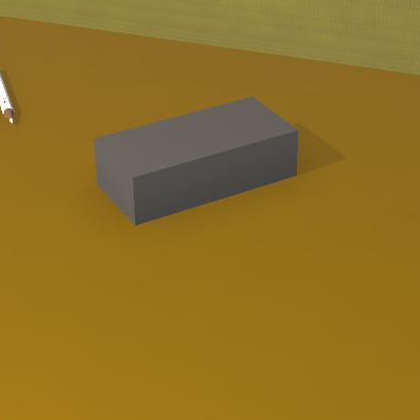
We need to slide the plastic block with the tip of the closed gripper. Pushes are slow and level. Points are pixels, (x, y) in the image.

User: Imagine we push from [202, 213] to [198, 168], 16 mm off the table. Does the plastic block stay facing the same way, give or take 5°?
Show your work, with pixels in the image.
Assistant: In the image, it goes mostly up.
The center of mass is at [197, 157].
The push's line passes through the center of mass.
Pushing up, through the center of mass, slides it with almost no turn.
Answer: Yes.
